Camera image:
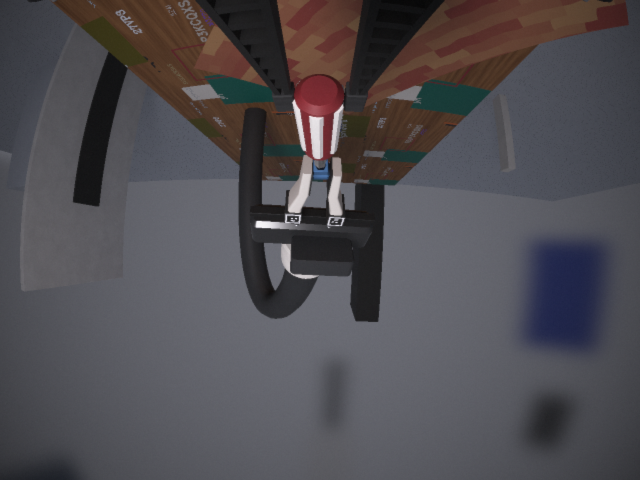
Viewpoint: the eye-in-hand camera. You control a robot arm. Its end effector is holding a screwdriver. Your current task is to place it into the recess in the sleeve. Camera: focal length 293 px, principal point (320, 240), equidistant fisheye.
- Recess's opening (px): (320, 165)
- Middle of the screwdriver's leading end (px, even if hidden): (320, 163)
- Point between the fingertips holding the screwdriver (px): (319, 104)
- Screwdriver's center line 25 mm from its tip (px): (320, 152)
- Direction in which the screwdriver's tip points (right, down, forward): [0.01, 0.03, 1.00]
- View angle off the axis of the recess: 16.0 degrees
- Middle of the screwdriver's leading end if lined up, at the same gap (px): (320, 158)
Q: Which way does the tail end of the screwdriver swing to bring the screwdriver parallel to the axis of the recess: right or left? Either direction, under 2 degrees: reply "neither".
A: neither
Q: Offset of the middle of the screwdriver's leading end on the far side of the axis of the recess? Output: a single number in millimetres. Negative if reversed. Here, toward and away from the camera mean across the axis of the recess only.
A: -4
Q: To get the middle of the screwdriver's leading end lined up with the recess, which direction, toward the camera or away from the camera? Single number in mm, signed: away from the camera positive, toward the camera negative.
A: 4
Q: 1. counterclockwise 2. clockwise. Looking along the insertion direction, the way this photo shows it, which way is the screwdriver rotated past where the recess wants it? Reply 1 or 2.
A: 1
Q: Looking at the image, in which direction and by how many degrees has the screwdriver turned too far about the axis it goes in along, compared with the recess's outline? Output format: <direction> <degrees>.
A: counterclockwise 15.1
